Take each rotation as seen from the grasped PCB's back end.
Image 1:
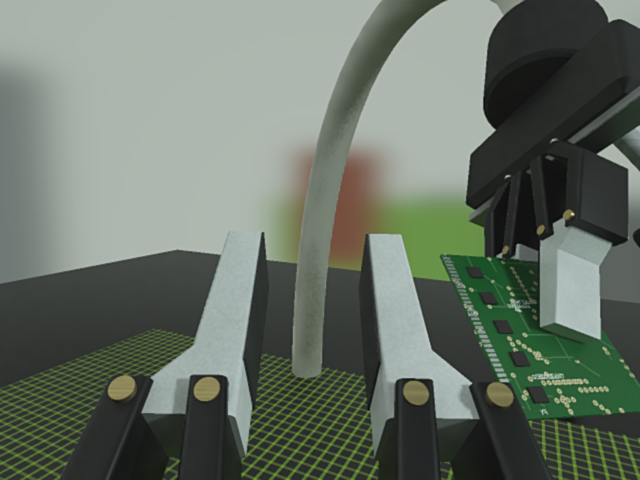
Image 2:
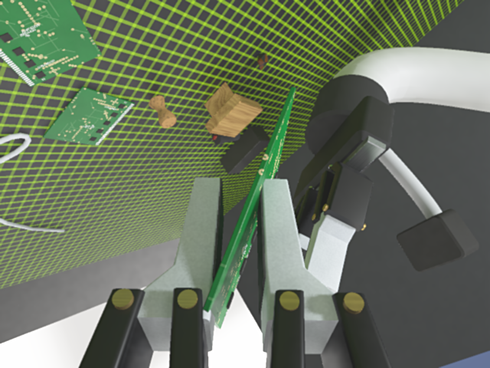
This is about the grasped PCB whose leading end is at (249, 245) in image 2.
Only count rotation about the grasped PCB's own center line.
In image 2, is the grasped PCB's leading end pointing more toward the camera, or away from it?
Away
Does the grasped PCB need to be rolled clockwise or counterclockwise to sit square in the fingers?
Counterclockwise
